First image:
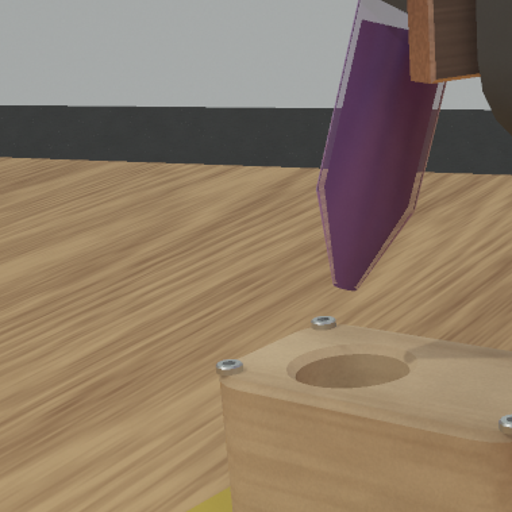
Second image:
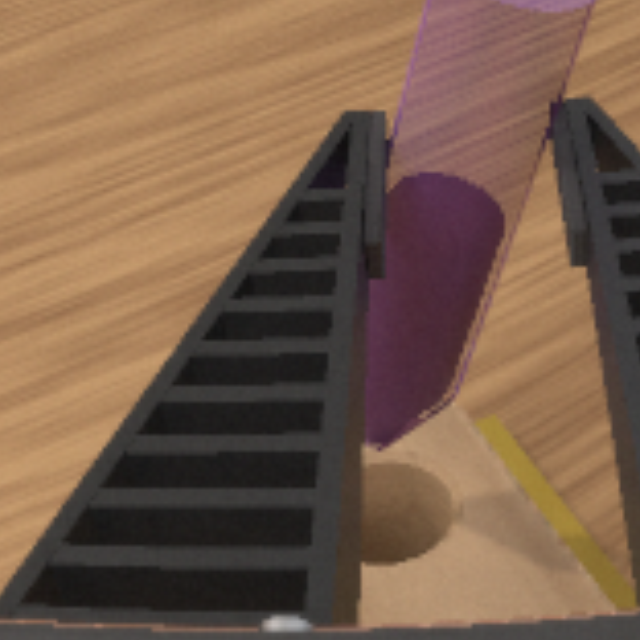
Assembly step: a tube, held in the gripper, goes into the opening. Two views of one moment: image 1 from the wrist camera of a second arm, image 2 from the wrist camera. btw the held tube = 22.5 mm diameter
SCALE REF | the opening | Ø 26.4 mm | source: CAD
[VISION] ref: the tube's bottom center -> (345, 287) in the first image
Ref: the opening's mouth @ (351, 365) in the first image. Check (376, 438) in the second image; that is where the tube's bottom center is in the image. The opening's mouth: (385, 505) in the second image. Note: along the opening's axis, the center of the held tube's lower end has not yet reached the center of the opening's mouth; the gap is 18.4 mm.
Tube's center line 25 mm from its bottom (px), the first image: (370, 178)
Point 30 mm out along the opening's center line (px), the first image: (344, 237)
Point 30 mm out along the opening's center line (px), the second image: (369, 398)
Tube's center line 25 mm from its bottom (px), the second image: (403, 350)
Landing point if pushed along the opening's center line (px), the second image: (385, 501)
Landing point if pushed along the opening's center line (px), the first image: (349, 363)
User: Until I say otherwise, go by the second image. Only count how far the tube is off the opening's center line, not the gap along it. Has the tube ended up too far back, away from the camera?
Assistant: Yes
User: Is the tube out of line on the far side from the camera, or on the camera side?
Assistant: On the far side from the camera, 1.0 mm.
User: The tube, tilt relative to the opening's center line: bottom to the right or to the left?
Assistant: Left
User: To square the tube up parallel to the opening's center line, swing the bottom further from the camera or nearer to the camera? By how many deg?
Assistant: 7° nearer
